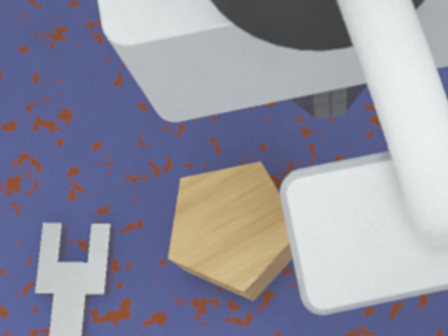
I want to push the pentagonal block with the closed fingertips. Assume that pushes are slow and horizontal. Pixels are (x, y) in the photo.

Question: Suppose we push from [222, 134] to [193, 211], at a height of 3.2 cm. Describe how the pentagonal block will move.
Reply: It slides, and turns counterclockwise by about 25° (seen from above).
